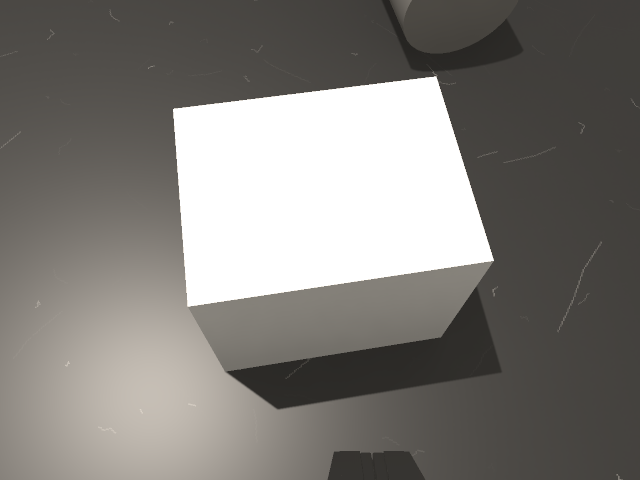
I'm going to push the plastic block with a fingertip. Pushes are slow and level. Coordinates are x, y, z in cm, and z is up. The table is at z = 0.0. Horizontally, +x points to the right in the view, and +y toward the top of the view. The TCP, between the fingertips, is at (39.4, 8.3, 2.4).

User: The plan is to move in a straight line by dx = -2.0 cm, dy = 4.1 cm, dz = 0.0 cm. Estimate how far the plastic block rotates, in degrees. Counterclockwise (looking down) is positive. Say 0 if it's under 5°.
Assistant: -28
